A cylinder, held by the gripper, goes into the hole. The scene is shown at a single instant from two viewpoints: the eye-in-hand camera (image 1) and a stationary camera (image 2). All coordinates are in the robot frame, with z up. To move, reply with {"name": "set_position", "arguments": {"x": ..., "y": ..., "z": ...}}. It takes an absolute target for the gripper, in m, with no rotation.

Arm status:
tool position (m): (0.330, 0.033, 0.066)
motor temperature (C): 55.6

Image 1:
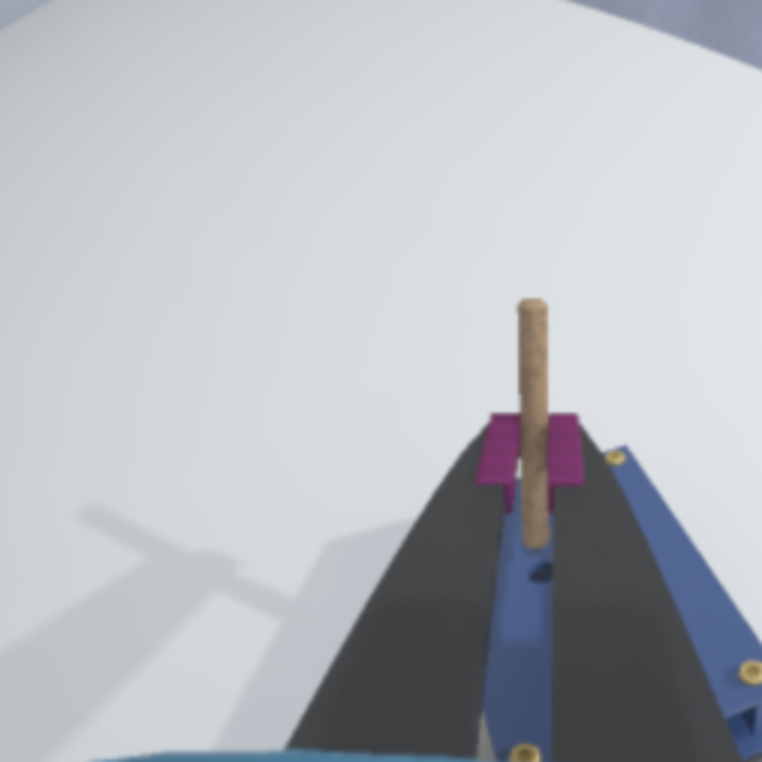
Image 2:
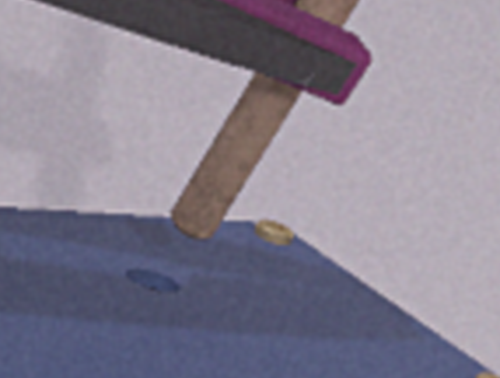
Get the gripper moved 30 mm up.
{"name": "set_position", "arguments": {"x": 0.330, "y": 0.033, "z": 0.096}}
